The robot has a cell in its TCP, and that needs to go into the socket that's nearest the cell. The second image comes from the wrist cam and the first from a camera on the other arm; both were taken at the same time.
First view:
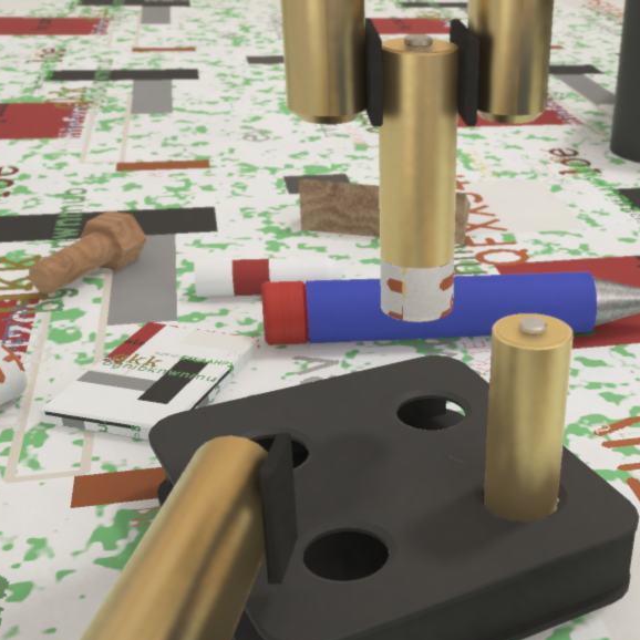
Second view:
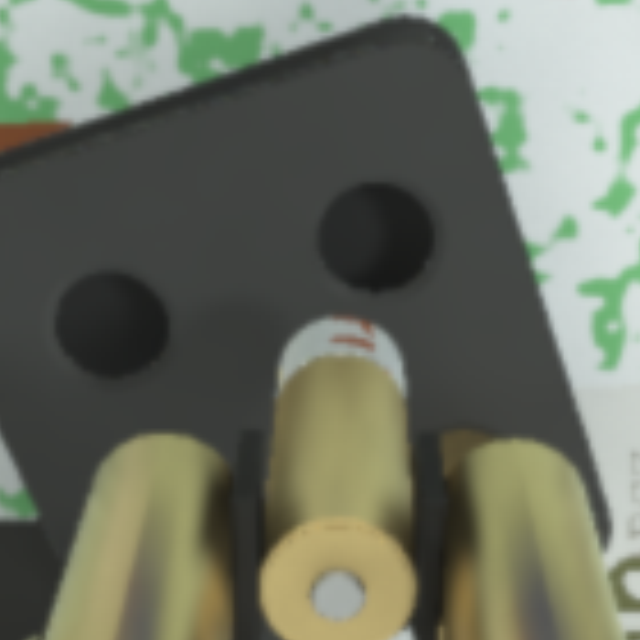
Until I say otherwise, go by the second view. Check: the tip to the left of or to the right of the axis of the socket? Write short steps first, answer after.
Tip at (341, 373), socket at (376, 240)
Gap along the axis ≈ 27.7 mm
Pushed straight in, it lands at (342, 291)
Its miss has a component of 33.6 px to the left
Scale that way ≈ 7.71 px/mm
Offset = 33.6 / 7.71 = 4.4 mm
So: left
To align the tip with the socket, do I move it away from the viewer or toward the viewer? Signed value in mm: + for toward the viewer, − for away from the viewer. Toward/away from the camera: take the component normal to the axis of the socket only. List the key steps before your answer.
The second view: tip at (341, 373), socket at (376, 240)
The first view: tip at (416, 307), socket at (431, 409)
Let g be the gap along the axis, d the offset away from the second view's camera, and s the offset to the right in the second view
s ≈ -4.4 mm
In the second view it looks 15.1 mm out along the axis: 0.31 g + 0.95 d + 0.03 s = 15.1
In the first view it looks 20.1 mm out along the axis: 0.86 g - 0.49 d + 0.09 s = 20.1
Solving: g = 27.8 mm, d = 7.0 mm
So: 7.0
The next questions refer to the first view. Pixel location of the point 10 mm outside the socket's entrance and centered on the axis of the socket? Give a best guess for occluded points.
(431, 368)
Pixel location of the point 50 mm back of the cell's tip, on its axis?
(418, 44)
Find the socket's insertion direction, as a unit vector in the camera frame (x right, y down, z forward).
[-0.05, 0.86, 0.51]
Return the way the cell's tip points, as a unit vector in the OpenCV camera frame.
[-0.05, 0.86, 0.51]
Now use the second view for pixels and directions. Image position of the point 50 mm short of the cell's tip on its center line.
(337, 590)
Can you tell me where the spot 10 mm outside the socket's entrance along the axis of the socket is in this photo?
(376, 266)
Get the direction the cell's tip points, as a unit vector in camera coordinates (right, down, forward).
[-0.01, -0.41, 0.91]
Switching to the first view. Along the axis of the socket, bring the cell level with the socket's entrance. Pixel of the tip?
(416, 426)
